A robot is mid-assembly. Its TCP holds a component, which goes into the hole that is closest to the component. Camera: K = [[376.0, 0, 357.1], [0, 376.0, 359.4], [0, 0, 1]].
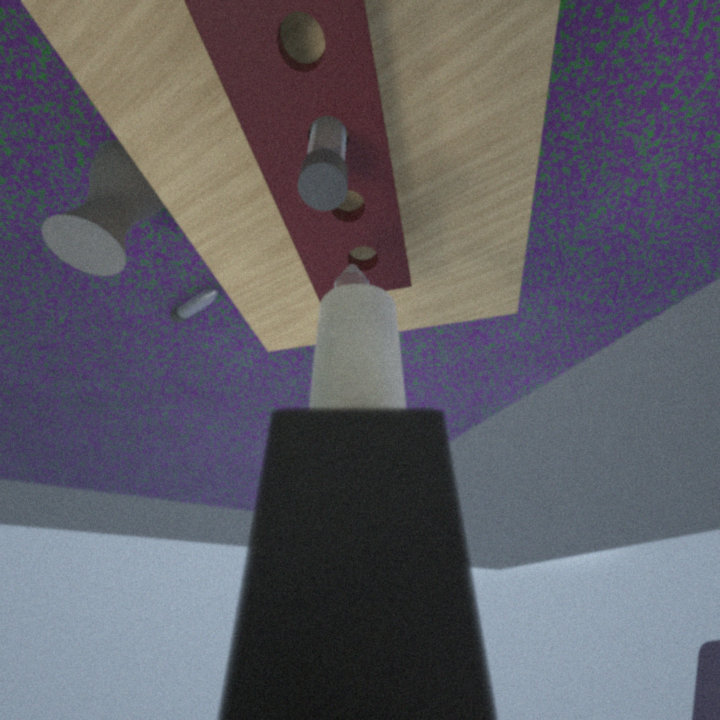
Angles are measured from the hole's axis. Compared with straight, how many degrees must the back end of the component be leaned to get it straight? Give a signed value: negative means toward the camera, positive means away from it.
+4°
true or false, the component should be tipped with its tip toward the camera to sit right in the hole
true
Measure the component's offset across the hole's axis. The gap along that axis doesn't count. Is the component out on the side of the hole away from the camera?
Yes
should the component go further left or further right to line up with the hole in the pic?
further left
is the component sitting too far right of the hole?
yes
